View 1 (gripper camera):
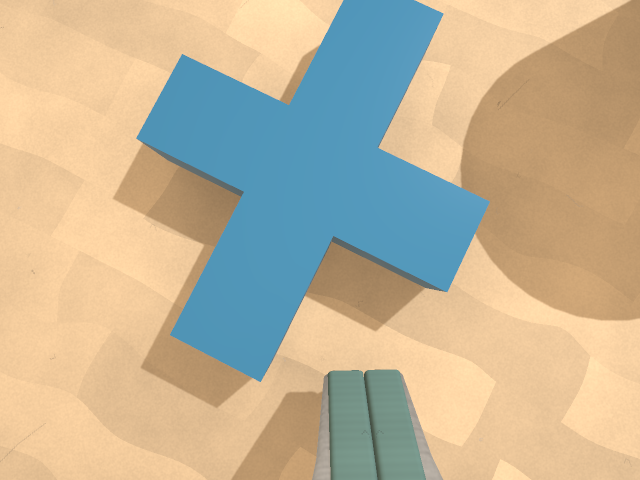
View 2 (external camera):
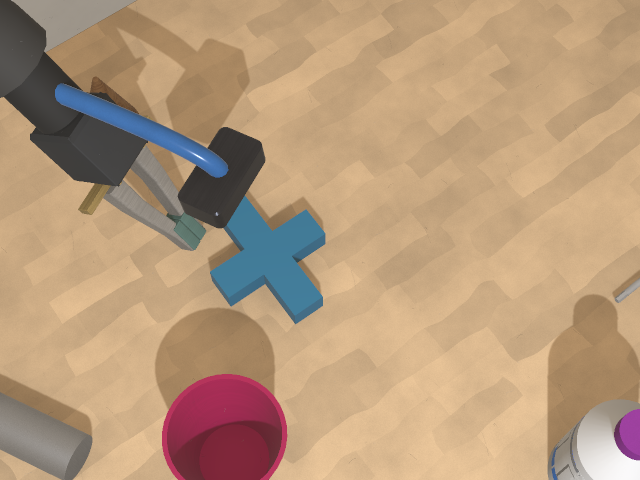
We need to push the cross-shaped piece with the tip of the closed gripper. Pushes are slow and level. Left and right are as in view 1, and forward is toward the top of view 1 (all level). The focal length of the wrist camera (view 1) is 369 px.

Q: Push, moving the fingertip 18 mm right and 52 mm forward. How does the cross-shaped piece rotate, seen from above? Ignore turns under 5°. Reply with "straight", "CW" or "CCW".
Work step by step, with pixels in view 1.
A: The push goes from (362, 392) to (421, 210).
In view 1, it goes mostly up.
The center of mass is at (312, 179).
The push's line passes right of the center of mass.
Pushing up, right of the center of mass, turns it counterclockwise.
Answer: CCW

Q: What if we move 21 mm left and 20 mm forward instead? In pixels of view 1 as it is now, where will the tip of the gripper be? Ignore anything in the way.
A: (289, 322)
